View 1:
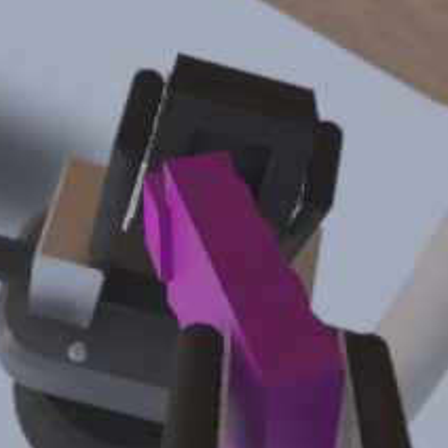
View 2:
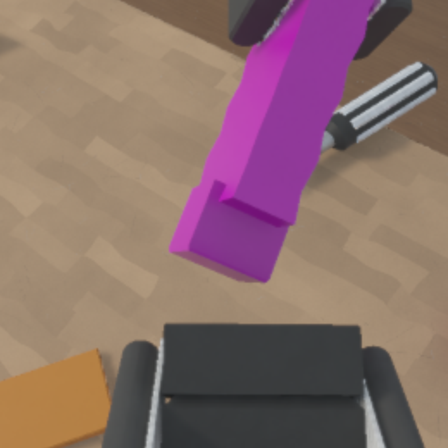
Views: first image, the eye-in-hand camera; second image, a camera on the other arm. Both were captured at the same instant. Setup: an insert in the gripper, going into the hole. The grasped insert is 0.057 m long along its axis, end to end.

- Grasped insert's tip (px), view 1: (183, 200)
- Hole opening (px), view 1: (223, 178)
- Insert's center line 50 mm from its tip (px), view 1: (282, 417)
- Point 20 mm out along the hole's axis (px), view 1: (219, 227)
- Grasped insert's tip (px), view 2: (215, 267)
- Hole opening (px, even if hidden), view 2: (254, 334)
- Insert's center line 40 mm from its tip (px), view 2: (298, 51)
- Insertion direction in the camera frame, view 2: [-0.01, 0.96, -0.29]
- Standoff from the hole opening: 10.6 mm
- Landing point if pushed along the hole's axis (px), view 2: (215, 332)
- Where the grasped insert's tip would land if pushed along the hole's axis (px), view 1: (187, 176)
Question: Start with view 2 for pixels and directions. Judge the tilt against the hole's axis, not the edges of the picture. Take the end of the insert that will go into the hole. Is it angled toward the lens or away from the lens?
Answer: Away from the lens
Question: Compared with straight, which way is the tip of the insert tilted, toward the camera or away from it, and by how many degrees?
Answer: Away from the camera, 4.1°
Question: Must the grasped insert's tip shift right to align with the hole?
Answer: Yes
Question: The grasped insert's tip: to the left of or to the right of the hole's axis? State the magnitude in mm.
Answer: Left, 6.3 mm
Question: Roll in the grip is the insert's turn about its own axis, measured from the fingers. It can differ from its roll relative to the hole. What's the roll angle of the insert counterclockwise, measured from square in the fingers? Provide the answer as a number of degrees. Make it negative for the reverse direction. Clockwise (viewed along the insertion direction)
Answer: 1.9
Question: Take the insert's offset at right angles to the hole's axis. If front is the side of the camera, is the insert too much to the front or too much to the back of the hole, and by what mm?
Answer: Too much to the front, 1.8 mm.
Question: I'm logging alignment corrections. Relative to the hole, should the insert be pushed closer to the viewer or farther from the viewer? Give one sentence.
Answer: It should be pushed farther from the viewer.
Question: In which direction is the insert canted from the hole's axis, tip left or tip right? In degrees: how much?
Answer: Left, 21.0°
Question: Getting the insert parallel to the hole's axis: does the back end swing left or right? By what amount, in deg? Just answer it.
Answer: Left, 21.0°
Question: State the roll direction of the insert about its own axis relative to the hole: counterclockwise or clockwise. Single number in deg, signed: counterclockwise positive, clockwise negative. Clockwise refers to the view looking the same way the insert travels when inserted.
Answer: 16.4
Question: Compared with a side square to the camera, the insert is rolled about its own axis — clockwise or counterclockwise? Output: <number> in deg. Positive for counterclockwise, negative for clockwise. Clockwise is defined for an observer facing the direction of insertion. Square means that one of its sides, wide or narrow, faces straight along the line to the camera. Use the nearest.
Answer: 14.9
